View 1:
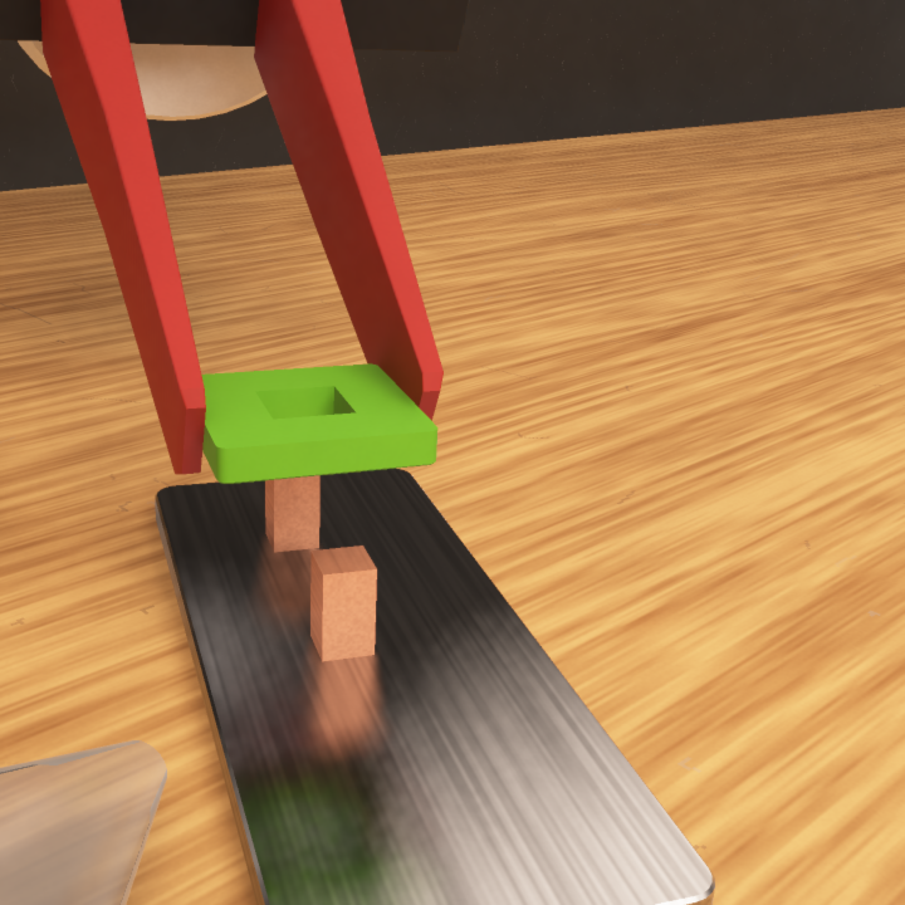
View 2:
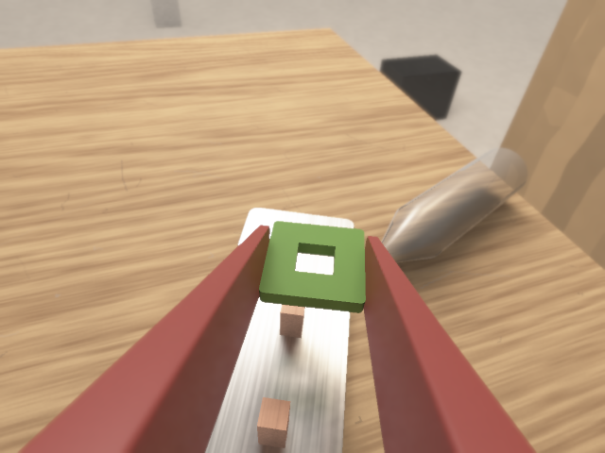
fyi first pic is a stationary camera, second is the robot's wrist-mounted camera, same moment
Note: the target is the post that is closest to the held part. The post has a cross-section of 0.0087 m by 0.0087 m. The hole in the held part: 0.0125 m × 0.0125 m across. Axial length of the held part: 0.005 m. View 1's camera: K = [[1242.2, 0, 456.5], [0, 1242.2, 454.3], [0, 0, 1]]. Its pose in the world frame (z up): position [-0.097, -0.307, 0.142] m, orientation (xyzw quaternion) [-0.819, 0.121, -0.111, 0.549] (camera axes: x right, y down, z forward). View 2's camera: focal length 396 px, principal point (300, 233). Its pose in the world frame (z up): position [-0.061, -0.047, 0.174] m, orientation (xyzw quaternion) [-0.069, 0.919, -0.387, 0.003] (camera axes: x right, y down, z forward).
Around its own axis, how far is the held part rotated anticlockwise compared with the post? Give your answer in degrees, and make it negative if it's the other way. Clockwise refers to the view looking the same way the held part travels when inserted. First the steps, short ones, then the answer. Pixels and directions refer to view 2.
Across its bottom, its midline runs from (267, 263) to (362, 274)
Matched to the post, that would run from (267, 262) to (362, 275)
So it's rolled about 2° anticlockwise
Answer: 2
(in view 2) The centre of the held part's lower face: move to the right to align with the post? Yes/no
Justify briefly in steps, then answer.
Bottom at (314, 268), post at (293, 304)
Gap along the axis ≈ 21.8 mm
Pushed straight on, it lands at (310, 306)
Its miss has a component of 17.1 px to the right
Scale that way ≈ 2.68 px/mm
Offset = 17.1 / 2.68 = 6.4 mm
Answer: No
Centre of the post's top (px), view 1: (343, 559)
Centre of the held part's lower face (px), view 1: (304, 435)
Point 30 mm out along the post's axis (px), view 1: (346, 381)
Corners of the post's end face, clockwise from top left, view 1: (311, 550), (363, 545), (377, 569), (323, 575)
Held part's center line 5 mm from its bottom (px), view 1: (304, 404)
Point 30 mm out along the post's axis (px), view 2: (296, 249)
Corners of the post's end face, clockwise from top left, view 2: (283, 293), (306, 296), (303, 315), (279, 312)
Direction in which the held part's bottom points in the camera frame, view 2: [-0.05, 0.71, 0.70]
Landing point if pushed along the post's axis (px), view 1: (304, 563)
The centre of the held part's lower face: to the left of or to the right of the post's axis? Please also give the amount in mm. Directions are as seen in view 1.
6.2 mm left
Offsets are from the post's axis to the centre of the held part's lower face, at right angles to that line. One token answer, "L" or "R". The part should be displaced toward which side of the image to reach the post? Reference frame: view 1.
R
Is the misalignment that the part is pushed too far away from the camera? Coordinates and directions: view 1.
No
